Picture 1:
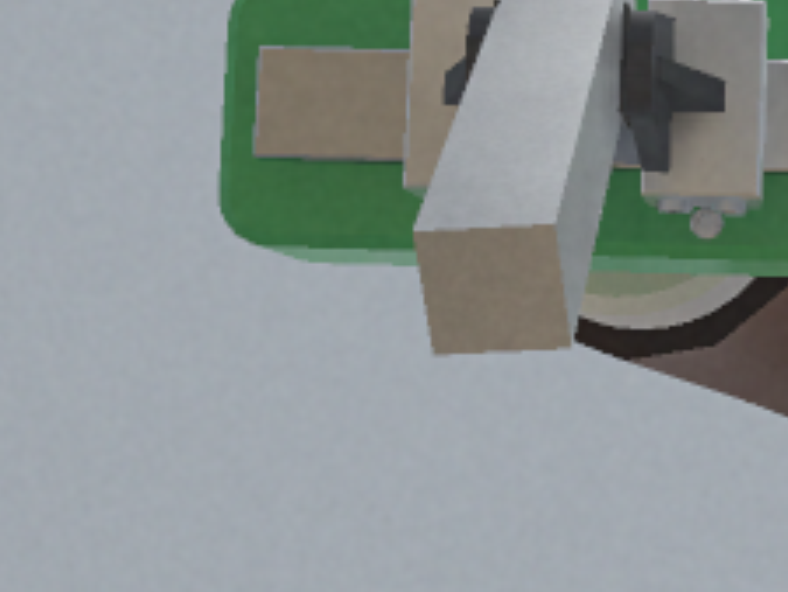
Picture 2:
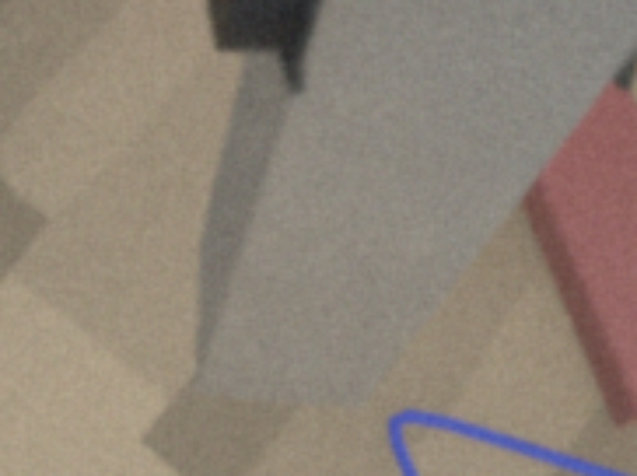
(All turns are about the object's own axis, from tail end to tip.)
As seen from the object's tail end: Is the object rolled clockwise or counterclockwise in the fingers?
clockwise

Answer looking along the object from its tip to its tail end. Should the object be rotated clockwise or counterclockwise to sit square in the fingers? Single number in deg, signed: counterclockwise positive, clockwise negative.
-5

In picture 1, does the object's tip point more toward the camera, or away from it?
toward

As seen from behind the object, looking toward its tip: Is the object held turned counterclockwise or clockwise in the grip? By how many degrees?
clockwise, 5°

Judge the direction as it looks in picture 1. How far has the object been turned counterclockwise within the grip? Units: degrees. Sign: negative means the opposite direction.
5

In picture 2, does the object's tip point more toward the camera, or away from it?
away
